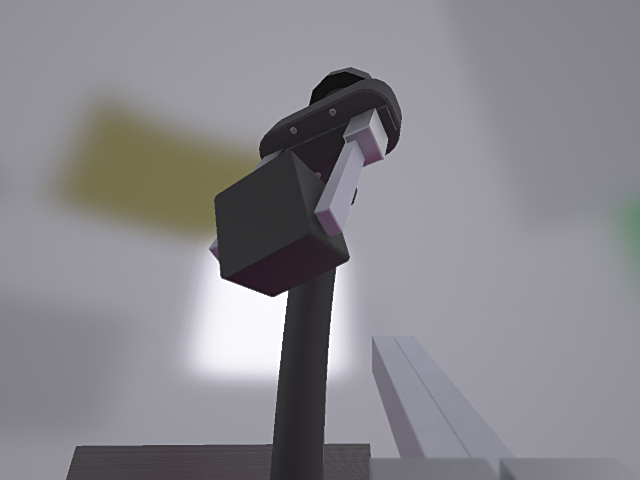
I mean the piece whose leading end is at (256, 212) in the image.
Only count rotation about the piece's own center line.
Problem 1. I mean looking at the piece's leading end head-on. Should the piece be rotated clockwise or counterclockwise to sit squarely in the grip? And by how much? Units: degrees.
Clockwise, 12°
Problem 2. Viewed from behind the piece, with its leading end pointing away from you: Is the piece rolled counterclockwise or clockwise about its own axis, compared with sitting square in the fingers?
Clockwise
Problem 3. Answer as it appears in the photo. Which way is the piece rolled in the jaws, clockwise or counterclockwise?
Counterclockwise
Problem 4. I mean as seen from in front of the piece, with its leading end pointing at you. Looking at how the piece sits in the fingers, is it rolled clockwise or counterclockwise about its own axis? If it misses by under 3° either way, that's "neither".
Counterclockwise
